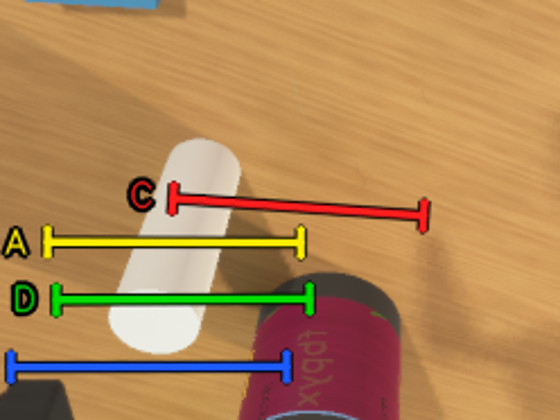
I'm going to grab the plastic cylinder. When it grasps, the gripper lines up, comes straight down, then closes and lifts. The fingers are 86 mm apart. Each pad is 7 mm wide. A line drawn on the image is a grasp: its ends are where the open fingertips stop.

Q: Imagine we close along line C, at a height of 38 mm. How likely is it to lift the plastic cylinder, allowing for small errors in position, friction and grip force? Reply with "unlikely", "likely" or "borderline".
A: unlikely
